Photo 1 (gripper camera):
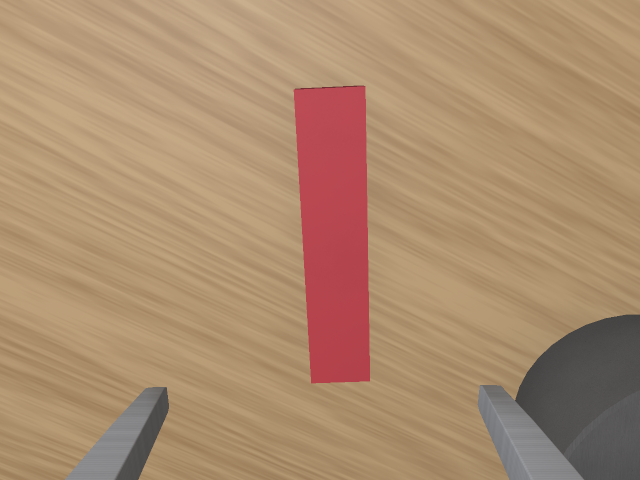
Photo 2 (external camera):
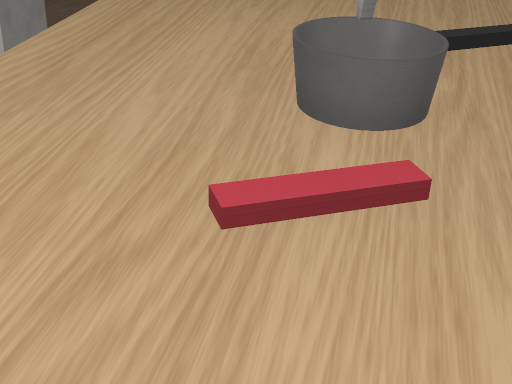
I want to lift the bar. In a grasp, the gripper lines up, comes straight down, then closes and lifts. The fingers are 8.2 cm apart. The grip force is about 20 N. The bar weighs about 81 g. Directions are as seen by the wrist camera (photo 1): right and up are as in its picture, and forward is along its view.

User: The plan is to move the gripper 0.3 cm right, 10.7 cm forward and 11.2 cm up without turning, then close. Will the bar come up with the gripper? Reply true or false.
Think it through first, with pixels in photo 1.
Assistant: Open fingertips: (243, 91) and (414, 89)
Their height above the table: 0.9 cm
Way in: clear.
The fingers overlap it by 0.8 cm from their tips.
Width at the pads: 3.2 cm
Once gripped, the pads press on it head-on.
Weight: about 81 g
Center of mass: (335, 244), 7.8 cm horizontally from the middle of where it's gripped
The pads can hold that.
Answer: true

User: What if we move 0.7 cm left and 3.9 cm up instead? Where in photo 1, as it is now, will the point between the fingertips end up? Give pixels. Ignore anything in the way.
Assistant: (297, 246)

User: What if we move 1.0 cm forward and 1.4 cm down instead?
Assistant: (322, 434)

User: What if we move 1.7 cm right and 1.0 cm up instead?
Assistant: (387, 358)

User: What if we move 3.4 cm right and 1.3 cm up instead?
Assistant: (451, 345)

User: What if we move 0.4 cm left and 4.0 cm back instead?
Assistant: (301, 464)

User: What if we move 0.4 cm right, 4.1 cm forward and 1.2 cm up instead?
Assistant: (333, 324)

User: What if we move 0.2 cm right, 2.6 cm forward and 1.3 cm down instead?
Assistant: (329, 412)
